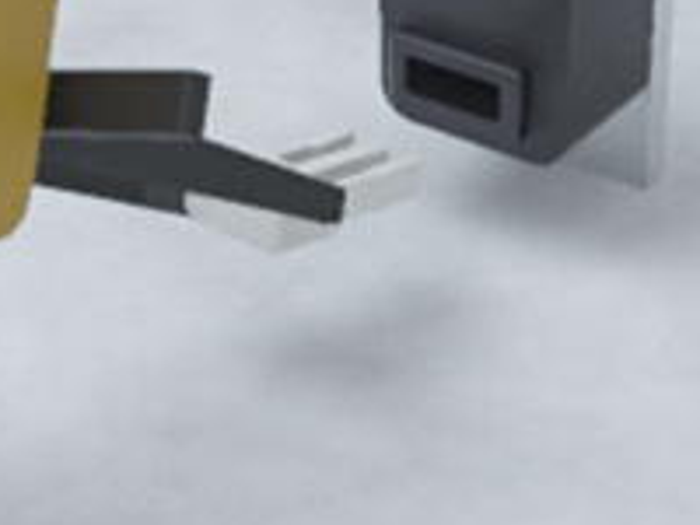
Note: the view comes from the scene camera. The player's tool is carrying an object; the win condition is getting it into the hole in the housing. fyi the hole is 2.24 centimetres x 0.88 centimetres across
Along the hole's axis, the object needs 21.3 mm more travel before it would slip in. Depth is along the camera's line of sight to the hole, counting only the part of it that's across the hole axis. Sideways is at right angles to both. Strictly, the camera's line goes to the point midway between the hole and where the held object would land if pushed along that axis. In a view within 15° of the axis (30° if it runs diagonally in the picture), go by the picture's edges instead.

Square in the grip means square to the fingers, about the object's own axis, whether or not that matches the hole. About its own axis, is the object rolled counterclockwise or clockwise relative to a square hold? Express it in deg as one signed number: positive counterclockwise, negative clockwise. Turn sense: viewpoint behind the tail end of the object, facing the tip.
-16
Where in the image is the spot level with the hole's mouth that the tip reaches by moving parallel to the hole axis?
[447, 112]
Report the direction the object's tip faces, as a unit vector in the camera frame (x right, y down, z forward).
[0.77, -0.29, 0.57]
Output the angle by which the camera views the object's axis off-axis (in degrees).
45°
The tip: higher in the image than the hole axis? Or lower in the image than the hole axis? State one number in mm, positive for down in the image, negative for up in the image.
3.0
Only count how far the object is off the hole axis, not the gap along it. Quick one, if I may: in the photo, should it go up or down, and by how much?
Up, 3.0 mm
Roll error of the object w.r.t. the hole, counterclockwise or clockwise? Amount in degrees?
Counterclockwise, 2°
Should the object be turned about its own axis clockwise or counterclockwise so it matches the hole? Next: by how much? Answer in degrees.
Clockwise, 2°
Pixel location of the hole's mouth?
[451, 88]
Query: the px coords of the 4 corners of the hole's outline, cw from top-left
[403, 52], [501, 85], [500, 125], [403, 92]
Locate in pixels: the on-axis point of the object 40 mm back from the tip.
[231, 210]
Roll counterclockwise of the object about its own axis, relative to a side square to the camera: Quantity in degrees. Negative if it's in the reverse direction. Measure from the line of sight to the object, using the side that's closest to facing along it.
-31
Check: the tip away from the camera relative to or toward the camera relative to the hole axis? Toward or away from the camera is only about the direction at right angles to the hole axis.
Away
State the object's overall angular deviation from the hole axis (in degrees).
15°
